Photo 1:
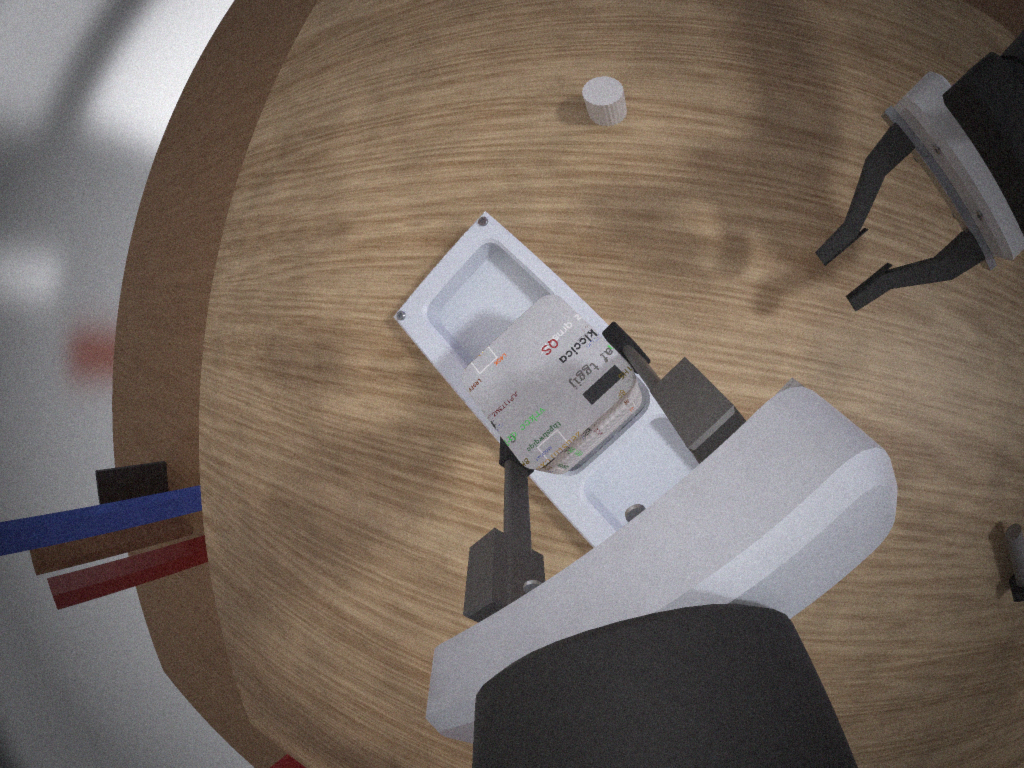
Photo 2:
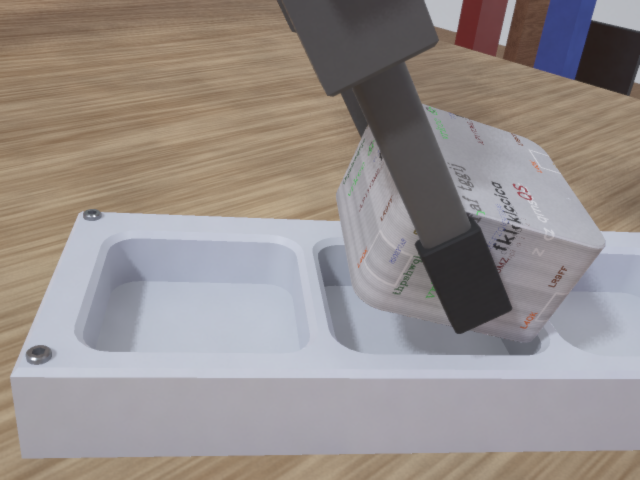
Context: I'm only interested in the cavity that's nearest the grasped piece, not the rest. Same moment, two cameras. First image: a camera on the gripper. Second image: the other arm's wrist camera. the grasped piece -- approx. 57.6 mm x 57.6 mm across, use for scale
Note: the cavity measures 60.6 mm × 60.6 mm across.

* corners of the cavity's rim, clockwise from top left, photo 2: (315, 239), (483, 244), (553, 351), (340, 349)
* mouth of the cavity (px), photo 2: (422, 289)
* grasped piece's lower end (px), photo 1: (565, 397)
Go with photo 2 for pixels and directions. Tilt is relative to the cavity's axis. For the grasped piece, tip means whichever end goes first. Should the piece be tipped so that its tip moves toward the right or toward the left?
Its tip should move toward the right.
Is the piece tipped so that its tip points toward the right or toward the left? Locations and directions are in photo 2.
Its tip points toward the left.
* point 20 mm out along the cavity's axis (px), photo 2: (433, 233)
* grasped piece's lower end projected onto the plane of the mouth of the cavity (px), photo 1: (569, 396)
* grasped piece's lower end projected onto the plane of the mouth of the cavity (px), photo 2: (423, 289)
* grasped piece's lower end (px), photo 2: (429, 261)
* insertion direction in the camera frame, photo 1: [0.32, -0.01, 0.95]
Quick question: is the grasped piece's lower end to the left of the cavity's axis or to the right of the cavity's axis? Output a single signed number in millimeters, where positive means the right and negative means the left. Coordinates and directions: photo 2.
0
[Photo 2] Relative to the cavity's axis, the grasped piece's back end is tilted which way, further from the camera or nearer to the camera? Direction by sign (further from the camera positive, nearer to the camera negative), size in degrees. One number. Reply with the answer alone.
-2.8
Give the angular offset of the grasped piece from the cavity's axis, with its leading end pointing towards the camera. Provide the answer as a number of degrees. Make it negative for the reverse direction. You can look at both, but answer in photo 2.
-2.8
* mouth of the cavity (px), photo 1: (569, 397)
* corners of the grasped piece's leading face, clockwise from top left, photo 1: (490, 395), (571, 320), (648, 399), (556, 481)
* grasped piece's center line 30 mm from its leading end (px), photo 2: (477, 181)
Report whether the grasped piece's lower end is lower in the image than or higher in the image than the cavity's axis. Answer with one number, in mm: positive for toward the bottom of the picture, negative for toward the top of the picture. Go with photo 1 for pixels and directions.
0
